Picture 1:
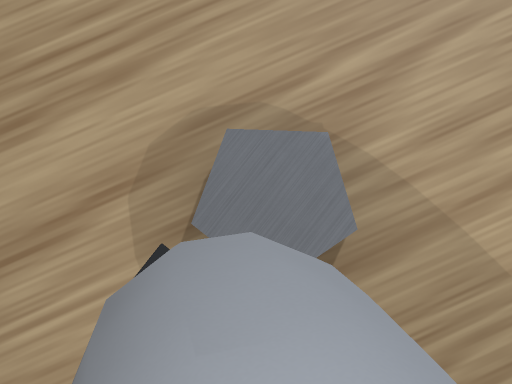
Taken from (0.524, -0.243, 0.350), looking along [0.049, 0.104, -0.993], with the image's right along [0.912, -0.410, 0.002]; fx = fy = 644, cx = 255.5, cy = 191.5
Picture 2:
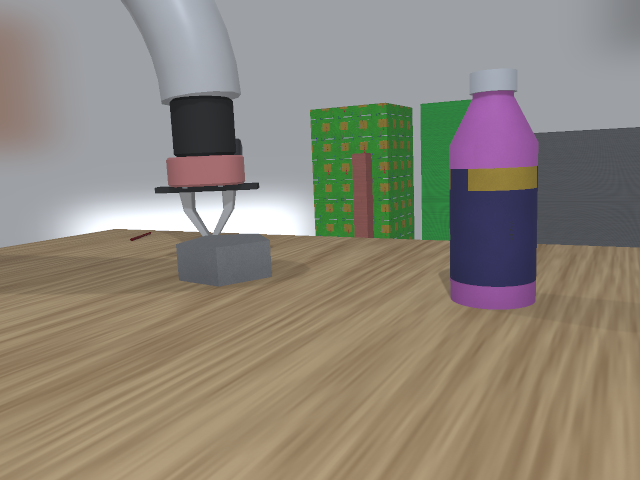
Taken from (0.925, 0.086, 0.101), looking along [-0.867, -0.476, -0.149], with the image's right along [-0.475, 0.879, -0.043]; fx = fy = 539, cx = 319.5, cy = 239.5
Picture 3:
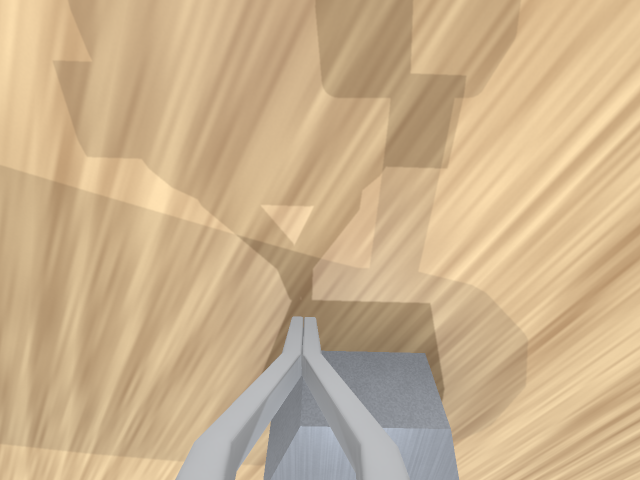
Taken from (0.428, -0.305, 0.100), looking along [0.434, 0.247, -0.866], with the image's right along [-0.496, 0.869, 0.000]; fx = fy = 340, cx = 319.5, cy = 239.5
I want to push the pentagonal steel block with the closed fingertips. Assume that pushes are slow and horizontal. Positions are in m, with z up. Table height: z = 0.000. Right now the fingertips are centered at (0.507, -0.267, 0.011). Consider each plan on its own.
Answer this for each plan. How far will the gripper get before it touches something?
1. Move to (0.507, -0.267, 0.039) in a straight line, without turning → All the way
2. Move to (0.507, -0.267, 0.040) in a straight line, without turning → All the way
